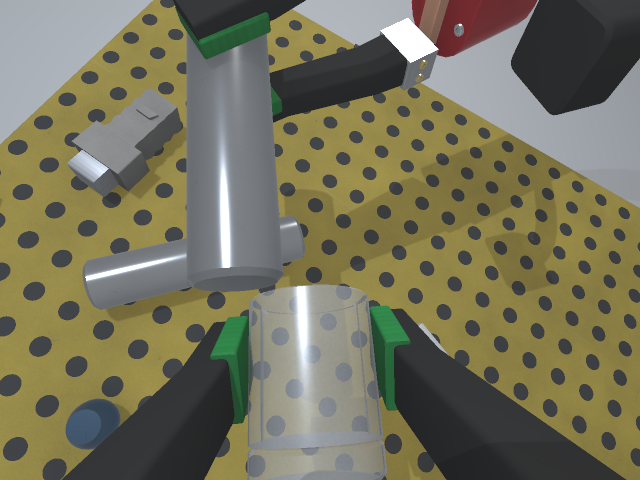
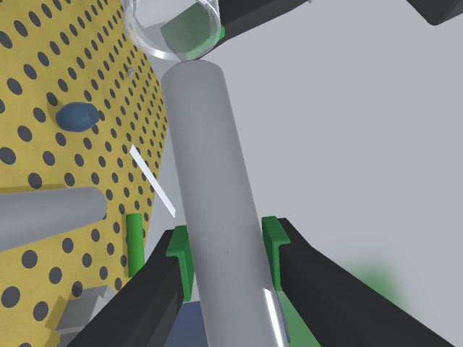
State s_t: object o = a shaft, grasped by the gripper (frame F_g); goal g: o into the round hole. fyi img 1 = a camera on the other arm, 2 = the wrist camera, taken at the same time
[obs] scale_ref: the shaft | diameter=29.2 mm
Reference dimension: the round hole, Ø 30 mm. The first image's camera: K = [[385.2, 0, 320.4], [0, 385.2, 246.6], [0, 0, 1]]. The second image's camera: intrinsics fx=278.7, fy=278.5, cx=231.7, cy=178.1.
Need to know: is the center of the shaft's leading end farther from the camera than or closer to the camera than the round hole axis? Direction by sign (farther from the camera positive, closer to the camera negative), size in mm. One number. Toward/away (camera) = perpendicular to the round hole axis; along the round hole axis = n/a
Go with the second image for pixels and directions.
21

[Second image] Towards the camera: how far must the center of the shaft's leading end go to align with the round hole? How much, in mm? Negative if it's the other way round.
21

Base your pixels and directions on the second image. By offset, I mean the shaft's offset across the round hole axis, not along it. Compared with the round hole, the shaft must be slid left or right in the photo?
Left

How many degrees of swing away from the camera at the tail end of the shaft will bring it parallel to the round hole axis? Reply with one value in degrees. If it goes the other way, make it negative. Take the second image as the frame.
-1

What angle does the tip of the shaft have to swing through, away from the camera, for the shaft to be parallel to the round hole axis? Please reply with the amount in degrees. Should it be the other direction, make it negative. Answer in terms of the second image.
1

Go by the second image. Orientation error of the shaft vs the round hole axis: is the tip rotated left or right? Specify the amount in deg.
left, 7°
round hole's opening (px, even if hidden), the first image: [309, 301]
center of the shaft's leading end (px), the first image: [236, 284]
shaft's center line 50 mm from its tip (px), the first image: [231, 141]
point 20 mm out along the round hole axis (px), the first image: [306, 242]
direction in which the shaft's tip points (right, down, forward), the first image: [0.09, 0.96, -0.27]
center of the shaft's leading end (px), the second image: [192, 77]
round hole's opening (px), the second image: [174, 31]
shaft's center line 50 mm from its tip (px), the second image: [213, 180]
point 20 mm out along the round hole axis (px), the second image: [176, 75]
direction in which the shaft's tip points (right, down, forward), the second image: [-0.21, -0.95, 0.21]
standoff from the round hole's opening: 6 mm
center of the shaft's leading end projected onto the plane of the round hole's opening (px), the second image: [191, 66]
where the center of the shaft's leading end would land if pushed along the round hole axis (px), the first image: [236, 302]
